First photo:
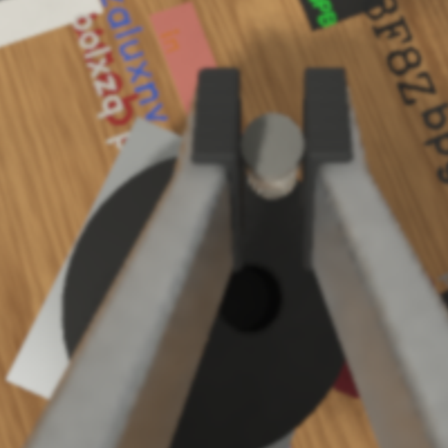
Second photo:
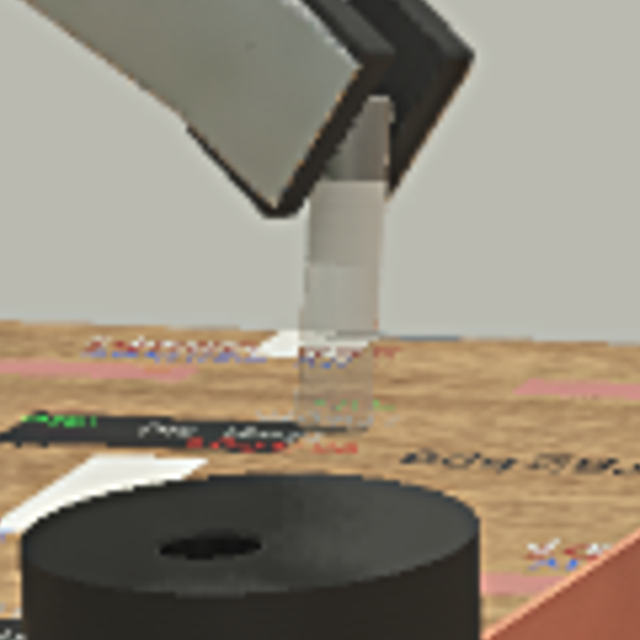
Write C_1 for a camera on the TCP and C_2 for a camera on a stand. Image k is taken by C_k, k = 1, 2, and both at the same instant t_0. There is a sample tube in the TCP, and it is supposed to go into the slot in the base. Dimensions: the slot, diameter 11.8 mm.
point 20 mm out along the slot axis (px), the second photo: x=202, y=375

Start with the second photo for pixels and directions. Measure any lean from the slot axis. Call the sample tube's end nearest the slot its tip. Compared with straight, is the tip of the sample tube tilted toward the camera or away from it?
The tip is tilted 7° toward the camera.

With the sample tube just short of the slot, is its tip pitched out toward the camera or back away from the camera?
Out toward the camera
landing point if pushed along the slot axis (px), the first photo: x=258, y=183
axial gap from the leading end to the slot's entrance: 16 mm
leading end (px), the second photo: x=332, y=430
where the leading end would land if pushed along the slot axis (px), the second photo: x=338, y=572
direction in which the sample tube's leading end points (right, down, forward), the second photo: [-0.06, 1.00, -0.01]
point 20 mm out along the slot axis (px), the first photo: x=268, y=299
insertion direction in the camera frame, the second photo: [0.03, 0.99, 0.12]
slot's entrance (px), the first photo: x=251, y=298

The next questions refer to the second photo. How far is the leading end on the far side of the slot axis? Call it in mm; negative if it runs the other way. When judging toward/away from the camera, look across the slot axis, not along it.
-15
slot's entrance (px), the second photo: x=209, y=543
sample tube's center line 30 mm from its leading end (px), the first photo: x=272, y=151
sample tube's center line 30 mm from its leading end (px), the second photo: x=349, y=164
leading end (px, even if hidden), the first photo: x=272, y=173
